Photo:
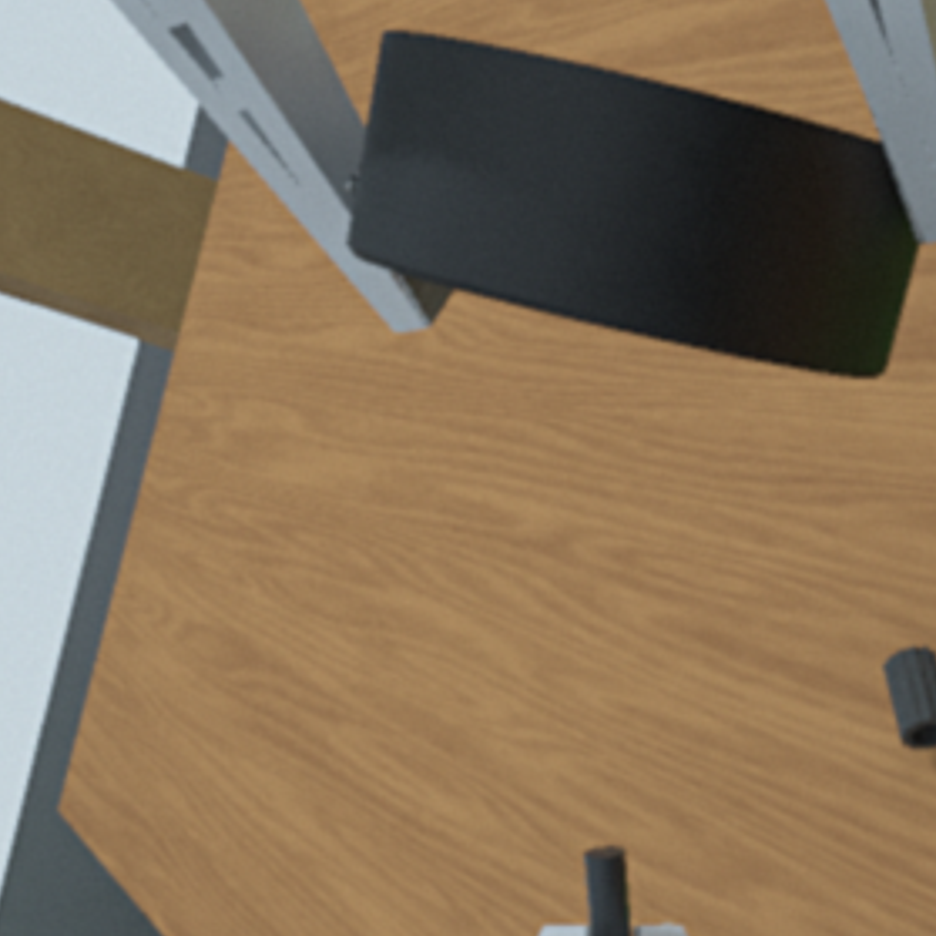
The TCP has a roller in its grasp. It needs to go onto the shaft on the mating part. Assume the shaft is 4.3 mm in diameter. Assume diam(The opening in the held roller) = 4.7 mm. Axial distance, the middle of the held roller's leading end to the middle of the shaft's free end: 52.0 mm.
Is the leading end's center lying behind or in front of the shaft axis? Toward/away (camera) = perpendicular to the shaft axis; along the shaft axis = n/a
Behind

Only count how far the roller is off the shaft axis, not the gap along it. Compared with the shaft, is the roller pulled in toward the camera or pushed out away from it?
Pushed out

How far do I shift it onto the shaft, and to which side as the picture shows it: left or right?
5 mm to the left

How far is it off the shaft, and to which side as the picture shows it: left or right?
5 mm to the right

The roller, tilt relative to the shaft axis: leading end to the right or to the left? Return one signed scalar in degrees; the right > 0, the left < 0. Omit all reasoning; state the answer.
-17

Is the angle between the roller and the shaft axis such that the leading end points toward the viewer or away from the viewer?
Away

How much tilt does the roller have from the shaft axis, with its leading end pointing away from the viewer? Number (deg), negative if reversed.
4

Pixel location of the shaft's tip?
(604, 851)

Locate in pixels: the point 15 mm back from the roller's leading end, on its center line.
(652, 152)

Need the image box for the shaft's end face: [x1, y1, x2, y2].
[583, 846, 625, 857]

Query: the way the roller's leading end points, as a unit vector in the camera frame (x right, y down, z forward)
[-0.22, 0.92, 0.33]

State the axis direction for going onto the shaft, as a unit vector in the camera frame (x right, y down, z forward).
[0.08, 0.96, 0.27]

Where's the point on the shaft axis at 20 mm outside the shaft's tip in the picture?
(589, 656)

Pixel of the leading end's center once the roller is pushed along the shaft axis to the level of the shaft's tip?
(653, 836)

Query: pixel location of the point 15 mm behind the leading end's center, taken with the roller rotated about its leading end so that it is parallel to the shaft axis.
(605, 149)

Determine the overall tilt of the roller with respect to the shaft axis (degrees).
18 degrees
